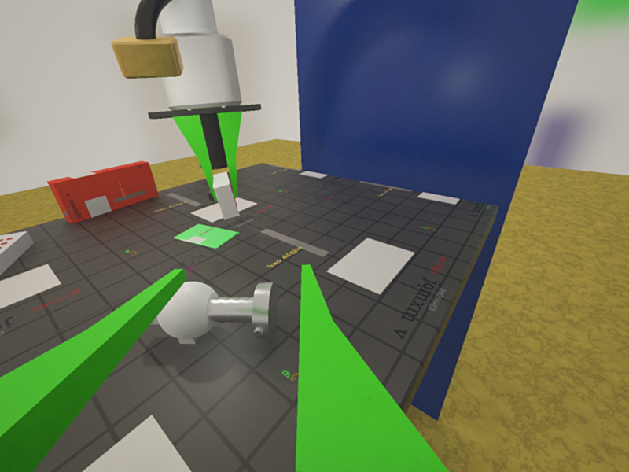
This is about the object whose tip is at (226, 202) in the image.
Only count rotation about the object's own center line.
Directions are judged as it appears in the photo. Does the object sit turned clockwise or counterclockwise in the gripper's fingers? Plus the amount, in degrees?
5.6° counterclockwise
